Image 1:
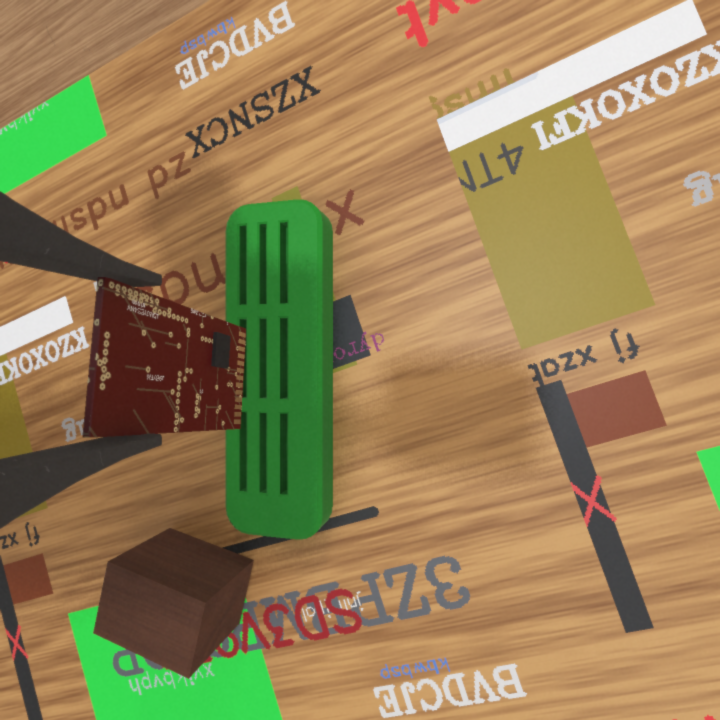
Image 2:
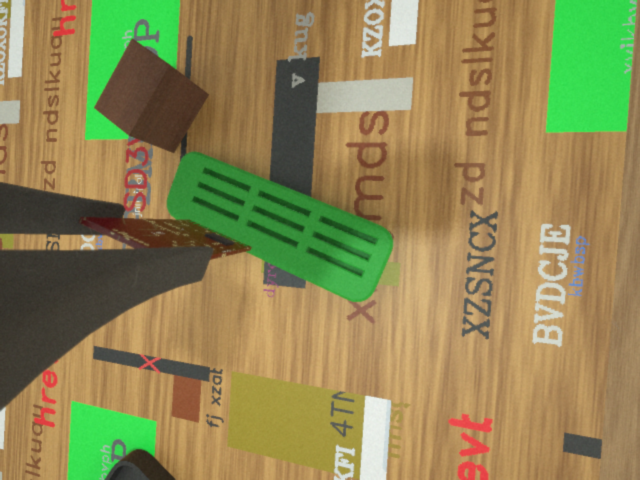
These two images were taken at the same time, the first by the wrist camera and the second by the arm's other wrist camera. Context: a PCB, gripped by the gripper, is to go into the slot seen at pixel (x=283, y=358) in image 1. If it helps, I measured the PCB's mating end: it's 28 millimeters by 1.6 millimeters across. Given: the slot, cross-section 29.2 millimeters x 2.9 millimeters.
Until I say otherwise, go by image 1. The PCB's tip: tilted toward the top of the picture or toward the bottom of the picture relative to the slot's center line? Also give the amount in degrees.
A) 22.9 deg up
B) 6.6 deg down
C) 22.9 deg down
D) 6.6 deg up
B

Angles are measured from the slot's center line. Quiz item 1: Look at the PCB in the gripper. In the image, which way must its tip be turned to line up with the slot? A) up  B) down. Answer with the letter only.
A

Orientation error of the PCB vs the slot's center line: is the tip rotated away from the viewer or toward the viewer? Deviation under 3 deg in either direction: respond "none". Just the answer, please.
none

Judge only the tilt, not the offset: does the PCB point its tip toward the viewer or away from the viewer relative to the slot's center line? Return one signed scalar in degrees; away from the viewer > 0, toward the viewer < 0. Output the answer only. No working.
0.5

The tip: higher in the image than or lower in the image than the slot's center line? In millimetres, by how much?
5.8 mm lower

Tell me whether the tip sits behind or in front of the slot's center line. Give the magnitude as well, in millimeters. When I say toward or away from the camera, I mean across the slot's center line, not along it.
3.7 mm in front

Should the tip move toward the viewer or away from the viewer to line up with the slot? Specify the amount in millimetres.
3.7 mm away

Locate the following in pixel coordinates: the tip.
(241, 378)

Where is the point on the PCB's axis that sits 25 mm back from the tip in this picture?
(186, 369)

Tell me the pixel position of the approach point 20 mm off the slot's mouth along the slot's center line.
(256, 358)

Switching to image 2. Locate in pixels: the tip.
(219, 234)

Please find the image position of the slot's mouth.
(271, 233)

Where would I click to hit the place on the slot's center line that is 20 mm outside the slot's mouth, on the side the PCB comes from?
(254, 232)

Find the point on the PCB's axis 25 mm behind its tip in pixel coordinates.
(185, 237)

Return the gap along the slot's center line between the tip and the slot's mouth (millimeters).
37.0

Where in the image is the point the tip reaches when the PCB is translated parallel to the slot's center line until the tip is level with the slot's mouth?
(258, 236)

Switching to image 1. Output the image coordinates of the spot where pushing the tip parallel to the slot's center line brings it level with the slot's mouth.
(293, 374)

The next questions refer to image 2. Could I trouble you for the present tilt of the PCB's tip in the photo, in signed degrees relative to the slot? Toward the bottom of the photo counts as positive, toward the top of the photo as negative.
-2.6°
